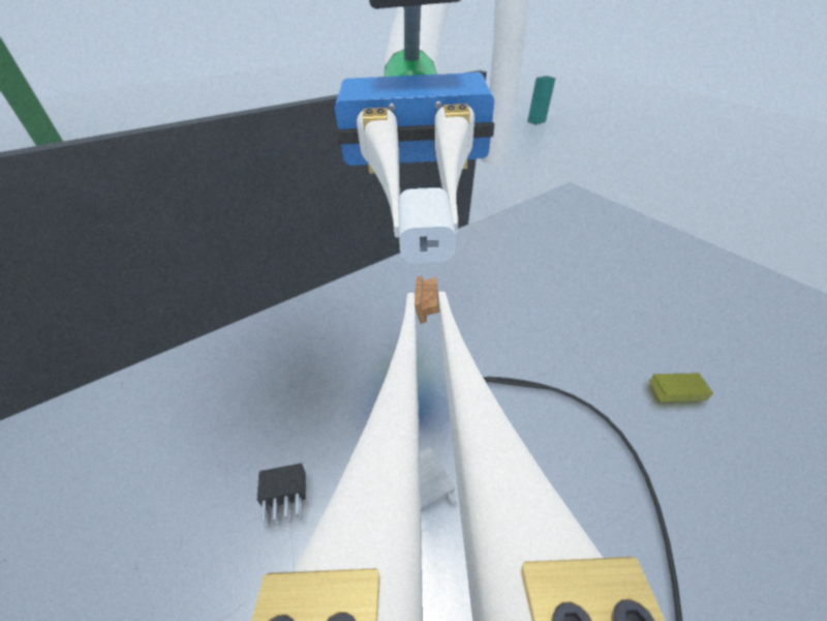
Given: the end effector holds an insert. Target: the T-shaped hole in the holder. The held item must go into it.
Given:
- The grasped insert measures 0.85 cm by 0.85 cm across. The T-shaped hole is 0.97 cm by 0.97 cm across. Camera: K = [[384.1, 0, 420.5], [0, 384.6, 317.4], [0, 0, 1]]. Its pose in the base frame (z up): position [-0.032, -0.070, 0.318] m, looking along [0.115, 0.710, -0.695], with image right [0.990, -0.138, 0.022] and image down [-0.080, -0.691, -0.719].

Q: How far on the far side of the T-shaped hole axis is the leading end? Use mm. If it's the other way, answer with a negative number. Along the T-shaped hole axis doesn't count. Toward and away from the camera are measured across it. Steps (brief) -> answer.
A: Leading end at [428, 282], T-shaped hole at [429, 244]
Gap along the axis ≈ 27.1 mm
Pushed straight in, it lands at [424, 246]
Its miss has a component of 1.9 px further from the camera
Scale that way ≈ 1.59 px/mm
Offset = 1.9 / 1.59 = 1.2 mm
Final answer: +1.2

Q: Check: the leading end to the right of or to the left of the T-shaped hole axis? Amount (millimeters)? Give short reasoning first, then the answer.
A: Leading end at [428, 282], T-shaped hole at [429, 244]
Gap along the axis ≈ 27.1 mm
Pushed straight in, it lands at [424, 246]
Its miss has a component of 4.9 px to the left
Scale that way ≈ 1.96 px/mm
Offset = 4.9 / 1.96 = 2.5 mm
Final answer: Left, 2.5 mm

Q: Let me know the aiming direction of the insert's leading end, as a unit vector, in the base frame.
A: [0.16, 0.92, -0.37]

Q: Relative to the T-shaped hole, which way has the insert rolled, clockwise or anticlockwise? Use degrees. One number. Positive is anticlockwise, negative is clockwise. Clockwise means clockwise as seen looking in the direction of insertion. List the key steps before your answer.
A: Across its leading end, its midline runs from [419, 285] to [436, 280]
Matched to the T-shaped hole, that would run from [418, 282] to [437, 282]
So it's rolled about 15° anticlockwise
Final answer: +15

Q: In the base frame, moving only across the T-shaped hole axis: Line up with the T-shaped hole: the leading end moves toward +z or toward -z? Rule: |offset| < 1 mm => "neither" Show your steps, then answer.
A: Move to the right ≈ 2.5 mm, along [0.99, -0.09, 0.12]
Move further from the camera ≈ -1.2 mm, along [0.12, 0.05, -0.99]
z: 2.5 × 0.12 + -1.2 × -0.99 = 1.5 mm
Final answer: +z

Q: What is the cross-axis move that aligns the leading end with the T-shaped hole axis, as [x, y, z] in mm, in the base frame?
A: [2.3, -0.3, 1.5]

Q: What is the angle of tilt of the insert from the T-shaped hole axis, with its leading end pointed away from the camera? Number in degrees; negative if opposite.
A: +25

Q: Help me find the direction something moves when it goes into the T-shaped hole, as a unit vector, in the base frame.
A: [0.09, 0.99, 0.06]

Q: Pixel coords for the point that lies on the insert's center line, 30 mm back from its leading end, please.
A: [427, 305]

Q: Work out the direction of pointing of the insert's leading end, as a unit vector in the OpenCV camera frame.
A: [0.02, -0.38, 0.92]

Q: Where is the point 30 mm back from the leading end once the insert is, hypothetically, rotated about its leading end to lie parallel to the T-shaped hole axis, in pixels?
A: [432, 331]
